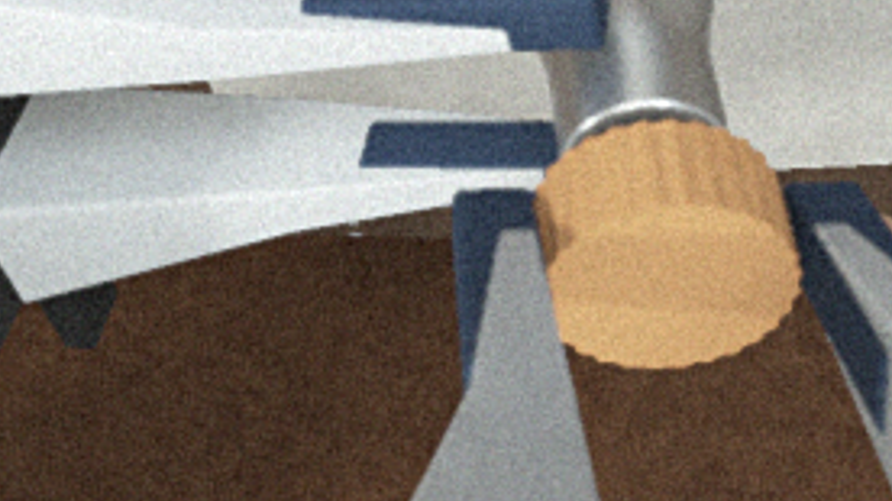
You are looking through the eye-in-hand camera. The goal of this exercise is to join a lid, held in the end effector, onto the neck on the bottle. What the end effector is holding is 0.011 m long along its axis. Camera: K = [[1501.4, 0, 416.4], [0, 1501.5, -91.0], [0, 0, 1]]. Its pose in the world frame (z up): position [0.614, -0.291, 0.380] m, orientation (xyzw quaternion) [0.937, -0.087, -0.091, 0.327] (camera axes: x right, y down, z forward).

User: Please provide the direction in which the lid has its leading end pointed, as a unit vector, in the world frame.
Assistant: [-0.13, 0.01, -0.99]

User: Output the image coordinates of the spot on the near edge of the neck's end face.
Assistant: (636, 104)

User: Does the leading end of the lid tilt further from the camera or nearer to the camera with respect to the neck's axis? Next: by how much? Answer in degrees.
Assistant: 0°

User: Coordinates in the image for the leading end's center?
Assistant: (654, 206)

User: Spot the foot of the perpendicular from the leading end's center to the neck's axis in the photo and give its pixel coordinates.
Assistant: (654, 206)

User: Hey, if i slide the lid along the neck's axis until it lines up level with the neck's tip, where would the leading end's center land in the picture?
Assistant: (646, 164)

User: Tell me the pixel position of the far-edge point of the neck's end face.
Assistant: (656, 220)

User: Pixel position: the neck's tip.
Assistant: (646, 164)

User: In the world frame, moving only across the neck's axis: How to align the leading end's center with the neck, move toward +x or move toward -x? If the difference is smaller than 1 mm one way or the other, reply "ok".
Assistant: ok

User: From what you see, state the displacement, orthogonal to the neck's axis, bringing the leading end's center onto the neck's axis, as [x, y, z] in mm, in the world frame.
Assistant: [0.0, -0.1, 0.0]

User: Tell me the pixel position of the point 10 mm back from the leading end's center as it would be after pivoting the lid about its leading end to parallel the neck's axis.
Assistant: (667, 279)

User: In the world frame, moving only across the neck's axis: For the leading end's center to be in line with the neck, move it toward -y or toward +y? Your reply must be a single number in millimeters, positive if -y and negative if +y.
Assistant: 0.1

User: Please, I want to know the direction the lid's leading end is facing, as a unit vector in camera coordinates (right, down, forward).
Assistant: [-0.02, -0.62, 0.79]

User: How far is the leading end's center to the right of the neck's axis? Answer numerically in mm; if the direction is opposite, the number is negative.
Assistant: 0.0

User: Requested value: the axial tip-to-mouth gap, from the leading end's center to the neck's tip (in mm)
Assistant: 6.2

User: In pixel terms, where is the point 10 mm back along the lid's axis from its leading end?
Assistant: (667, 279)
